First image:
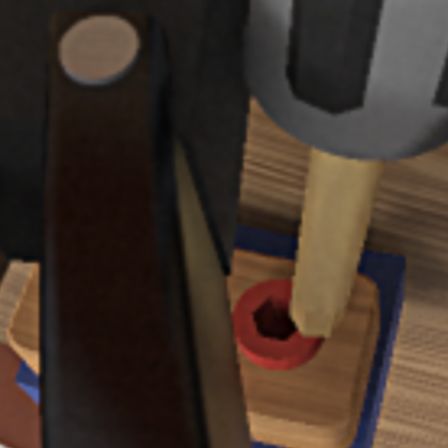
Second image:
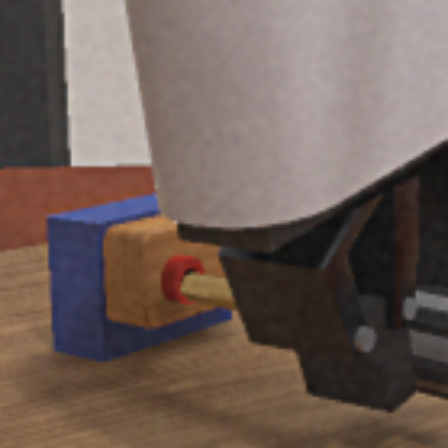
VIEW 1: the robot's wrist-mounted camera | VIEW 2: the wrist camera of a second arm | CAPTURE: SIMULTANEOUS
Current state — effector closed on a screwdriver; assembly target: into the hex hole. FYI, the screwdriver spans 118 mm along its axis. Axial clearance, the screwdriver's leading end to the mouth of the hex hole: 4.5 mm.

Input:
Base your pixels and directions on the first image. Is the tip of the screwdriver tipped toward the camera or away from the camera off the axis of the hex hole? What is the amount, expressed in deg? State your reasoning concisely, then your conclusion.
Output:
Tip at (316,316)
50 mm back along its center line: (355,115)
If it were straight, that would be at (283,102)
The difference has a component of 23.2 px toward the camera
At about 9.54 px/mm, that's 23.2 / 9.54 = 2.4 mm
Its back end leans asin(2.4 / 50) = 3° that way, so its tip points away from the camera
So: away, 3°
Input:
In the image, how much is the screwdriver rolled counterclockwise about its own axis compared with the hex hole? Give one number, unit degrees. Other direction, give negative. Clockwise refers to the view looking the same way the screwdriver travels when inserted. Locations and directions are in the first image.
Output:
11
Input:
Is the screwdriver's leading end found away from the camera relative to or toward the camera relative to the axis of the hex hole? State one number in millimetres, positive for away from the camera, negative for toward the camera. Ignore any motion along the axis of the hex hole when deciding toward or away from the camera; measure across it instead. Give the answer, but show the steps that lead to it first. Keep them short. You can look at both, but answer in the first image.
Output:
The first image: tip at (316,316), hex hole at (277,318)
The second image: tip at (189,286), hex hole at (190,280)
Let g be the gap along the axis, d the offset away from the first image's camera, and s the offset to the right in the first image
s ≈ 5.0 mm
In the first image it looks -0.8 mm out along the axis: 0.38 g + 0.92 d - 0.05 s = -0.8
In the second image it looks 0.0 mm out along the axis: 0.78 g + 0.41 d - 0.47 s = 0.0
Solving: g = 4.2 mm, d = -2.4 mm
So: -2.4
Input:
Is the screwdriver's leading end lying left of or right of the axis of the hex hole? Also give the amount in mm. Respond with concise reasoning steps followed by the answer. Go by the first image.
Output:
Tip at (316,316), hex hole at (277,318)
Gap along the axis ≈ 4.5 mm
Pushed straight in, it lands at (318,328)
Its miss has a component of 38.0 px right
Scale that way ≈ 7.55 px/mm
Offset = 38.0 / 7.55 = 5.0 mm
So: right, 5.0 mm
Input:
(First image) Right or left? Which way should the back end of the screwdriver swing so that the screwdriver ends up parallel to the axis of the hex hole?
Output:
left
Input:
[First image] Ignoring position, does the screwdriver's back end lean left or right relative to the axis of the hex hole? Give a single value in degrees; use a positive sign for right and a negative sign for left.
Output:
7
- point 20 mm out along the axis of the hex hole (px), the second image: (253,290)
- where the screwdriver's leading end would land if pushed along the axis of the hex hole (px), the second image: (175,283)
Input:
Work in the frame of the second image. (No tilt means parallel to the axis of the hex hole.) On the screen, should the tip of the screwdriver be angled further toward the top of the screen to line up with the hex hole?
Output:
No
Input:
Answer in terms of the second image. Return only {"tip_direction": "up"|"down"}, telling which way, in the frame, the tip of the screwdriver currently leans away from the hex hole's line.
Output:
{"tip_direction": "up"}
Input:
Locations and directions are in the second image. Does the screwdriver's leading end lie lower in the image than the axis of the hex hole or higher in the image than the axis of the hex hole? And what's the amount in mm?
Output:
lower, 1.4 mm
